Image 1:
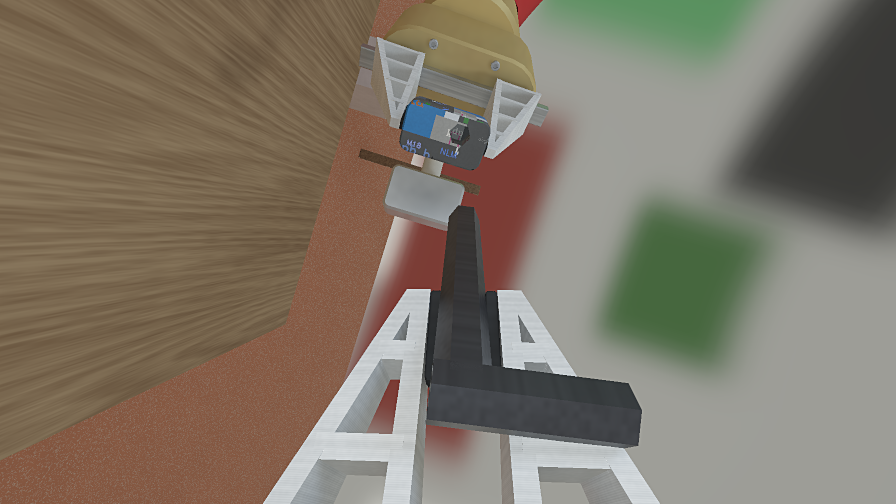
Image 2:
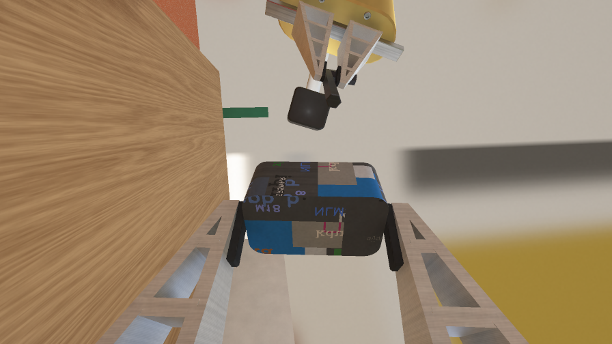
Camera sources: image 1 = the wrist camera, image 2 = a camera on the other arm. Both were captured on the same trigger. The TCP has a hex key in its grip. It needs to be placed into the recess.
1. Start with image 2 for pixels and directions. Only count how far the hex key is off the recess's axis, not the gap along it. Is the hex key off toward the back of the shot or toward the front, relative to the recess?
Toward the front
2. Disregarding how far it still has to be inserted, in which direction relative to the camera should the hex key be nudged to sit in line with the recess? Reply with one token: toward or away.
away
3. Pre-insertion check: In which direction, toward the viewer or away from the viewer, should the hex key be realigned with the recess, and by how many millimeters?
Away from the viewer, 8.5 mm
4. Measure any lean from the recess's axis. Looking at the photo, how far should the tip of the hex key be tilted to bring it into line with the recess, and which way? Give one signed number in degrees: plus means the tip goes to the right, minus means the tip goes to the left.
-1.7°
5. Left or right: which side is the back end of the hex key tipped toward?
Left
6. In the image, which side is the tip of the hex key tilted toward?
Right
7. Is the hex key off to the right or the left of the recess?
It's off to the right.
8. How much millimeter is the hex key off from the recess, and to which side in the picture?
4.7 mm to the right
